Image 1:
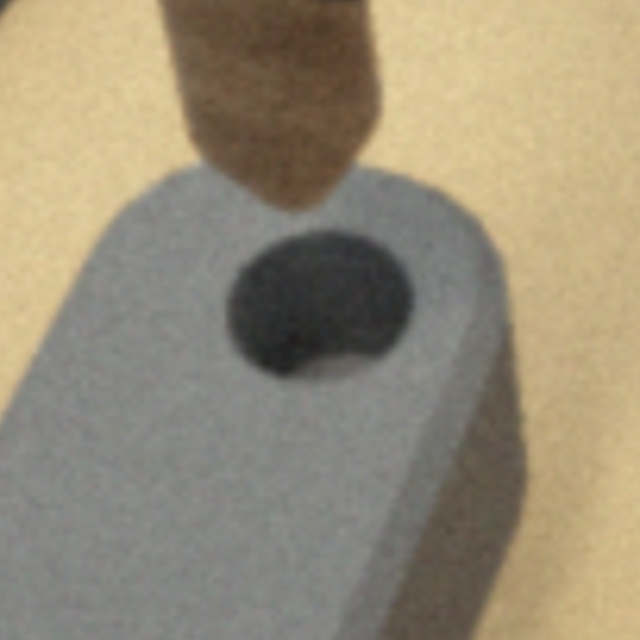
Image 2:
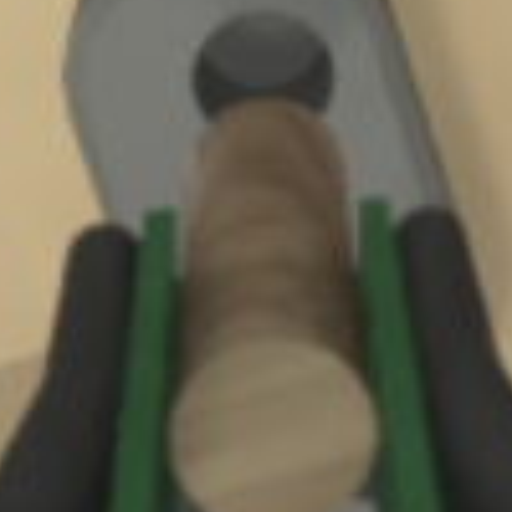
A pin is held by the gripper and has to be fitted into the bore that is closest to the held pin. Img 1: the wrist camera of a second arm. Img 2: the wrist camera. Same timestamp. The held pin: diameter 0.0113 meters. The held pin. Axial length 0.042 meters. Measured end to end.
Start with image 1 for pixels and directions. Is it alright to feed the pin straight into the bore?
Yes. It's lined up and straight, so slide it straight in.
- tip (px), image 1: (297, 180)
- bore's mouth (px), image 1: (319, 305)
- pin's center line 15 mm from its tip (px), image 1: (266, 12)
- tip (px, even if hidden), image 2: (265, 138)
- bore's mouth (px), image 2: (263, 79)
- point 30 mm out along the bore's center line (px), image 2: (267, 239)
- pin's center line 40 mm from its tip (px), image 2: (272, 413)
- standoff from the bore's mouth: 12.5 mm
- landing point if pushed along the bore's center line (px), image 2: (263, 79)
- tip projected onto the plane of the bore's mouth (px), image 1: (319, 305)
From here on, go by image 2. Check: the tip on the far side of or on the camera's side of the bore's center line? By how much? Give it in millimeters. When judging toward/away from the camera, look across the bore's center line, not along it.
0.0 mm
